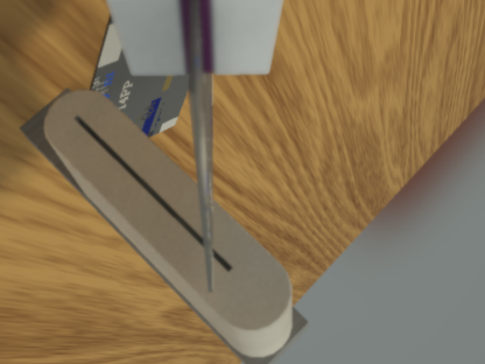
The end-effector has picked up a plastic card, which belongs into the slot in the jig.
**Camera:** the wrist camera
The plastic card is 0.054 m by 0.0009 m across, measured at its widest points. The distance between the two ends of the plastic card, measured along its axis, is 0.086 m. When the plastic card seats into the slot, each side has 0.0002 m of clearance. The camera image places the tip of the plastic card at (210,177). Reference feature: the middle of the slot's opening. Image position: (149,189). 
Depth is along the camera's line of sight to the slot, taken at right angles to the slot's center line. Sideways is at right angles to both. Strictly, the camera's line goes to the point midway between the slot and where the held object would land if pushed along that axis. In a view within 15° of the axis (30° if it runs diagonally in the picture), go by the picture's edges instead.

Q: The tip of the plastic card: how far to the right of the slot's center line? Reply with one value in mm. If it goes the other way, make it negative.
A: 14
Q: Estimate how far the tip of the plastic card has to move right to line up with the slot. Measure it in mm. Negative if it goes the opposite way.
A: -14
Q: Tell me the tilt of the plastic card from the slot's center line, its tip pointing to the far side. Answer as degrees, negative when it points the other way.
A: -1.0
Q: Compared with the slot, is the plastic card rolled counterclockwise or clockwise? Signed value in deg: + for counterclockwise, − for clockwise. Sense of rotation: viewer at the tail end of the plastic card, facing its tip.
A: -43.6
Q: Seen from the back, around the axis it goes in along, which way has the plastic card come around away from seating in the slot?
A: Clockwise
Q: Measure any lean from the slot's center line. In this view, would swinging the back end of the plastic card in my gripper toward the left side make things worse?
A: No
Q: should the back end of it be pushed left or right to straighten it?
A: left
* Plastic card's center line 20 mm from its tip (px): (208,138)
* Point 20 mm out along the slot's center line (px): (133,156)
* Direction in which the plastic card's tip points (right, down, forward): [-0.01, 0.44, 0.90]
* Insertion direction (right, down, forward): [0.06, 0.40, 0.91]
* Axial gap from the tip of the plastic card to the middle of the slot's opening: 3 mm
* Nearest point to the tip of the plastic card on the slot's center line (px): (147,184)
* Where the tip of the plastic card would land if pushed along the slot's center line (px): (212,182)
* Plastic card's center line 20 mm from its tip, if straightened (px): (201,142)
